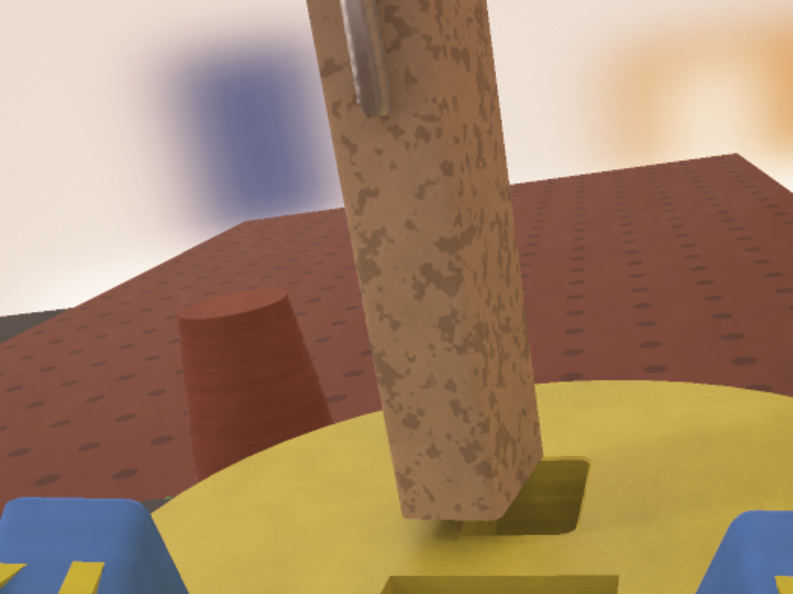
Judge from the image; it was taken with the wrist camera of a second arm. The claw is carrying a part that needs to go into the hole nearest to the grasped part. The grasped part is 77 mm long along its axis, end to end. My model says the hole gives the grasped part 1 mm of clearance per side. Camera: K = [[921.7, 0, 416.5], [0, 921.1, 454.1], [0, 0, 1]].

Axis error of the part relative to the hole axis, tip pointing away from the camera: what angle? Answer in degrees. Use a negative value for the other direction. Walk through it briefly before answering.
If it were straight, the part would be seen about 66° from end-on
It's seen about 67° from end-on
Its back end leans 67 - 66 = 1° further from the camera, so its tip points nearer to the camera
So: -1

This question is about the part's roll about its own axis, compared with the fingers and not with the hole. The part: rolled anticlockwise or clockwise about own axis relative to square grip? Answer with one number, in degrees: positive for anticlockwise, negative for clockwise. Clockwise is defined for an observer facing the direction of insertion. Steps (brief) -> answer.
Across its tip, its midline runs from [429, 483] to [524, 484]
Square in the fingers, that would run from [429, 483] to [524, 484]
So it's rolled about 0°
So: 0

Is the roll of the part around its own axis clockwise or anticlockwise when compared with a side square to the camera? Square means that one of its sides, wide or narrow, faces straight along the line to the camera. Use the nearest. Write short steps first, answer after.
Across its tip, its midline runs from [429, 483] to [524, 484]
Square to the camera, that would run from [426, 491] to [526, 476]
So it's rolled about 22° clockwise
So: clockwise

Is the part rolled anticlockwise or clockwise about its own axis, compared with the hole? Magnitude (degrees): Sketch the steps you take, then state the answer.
Across its tip, its midline runs from [429, 483] to [524, 484]
Matched to the hole, that would run from [427, 486] to [525, 481]
So it's rolled about 7° clockwise
So: clockwise, 7°

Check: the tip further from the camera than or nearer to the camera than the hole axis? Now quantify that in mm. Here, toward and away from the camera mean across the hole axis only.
nearer, 3.0 mm

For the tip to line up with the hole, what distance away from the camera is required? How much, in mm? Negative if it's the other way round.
3.0

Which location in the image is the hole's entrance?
[527, 493]

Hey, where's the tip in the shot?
[476, 484]

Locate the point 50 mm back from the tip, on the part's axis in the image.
[428, 173]

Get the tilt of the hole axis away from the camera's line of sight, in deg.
65°

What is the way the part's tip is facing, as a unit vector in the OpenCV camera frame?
[0.16, 0.92, 0.35]

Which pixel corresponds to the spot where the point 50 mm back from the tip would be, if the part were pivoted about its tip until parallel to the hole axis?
[431, 173]

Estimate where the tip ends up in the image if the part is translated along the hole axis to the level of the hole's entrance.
[479, 507]
